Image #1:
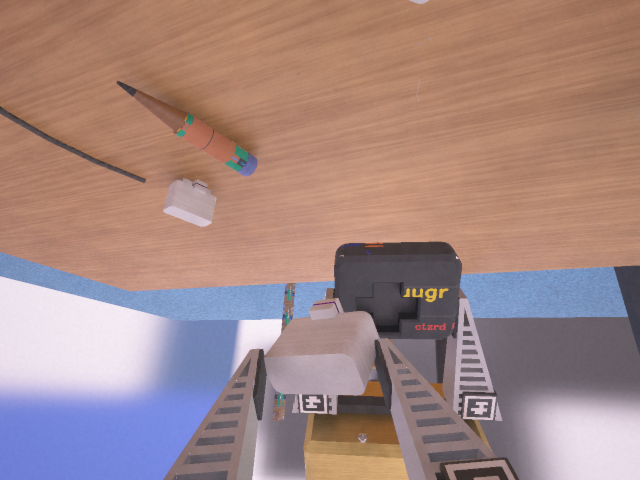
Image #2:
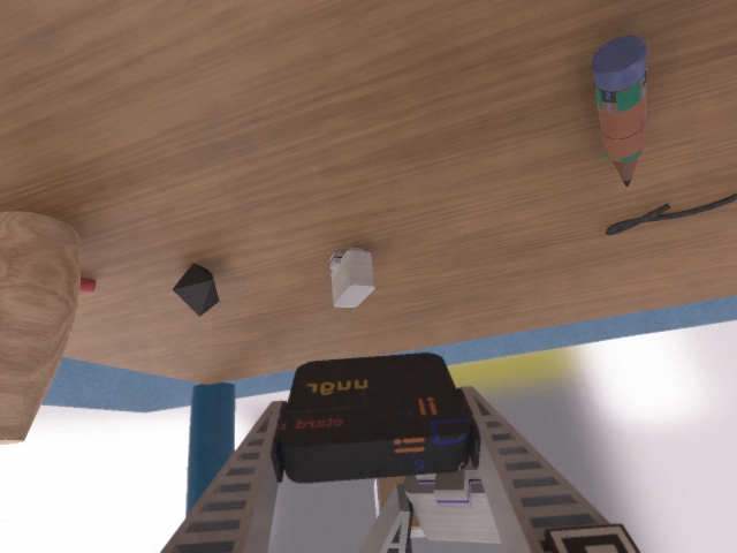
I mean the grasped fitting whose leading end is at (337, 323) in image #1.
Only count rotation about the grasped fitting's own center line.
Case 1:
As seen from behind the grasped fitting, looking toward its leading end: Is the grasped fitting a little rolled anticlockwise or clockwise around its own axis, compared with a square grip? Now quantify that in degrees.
Anticlockwise, 18.5 degrees
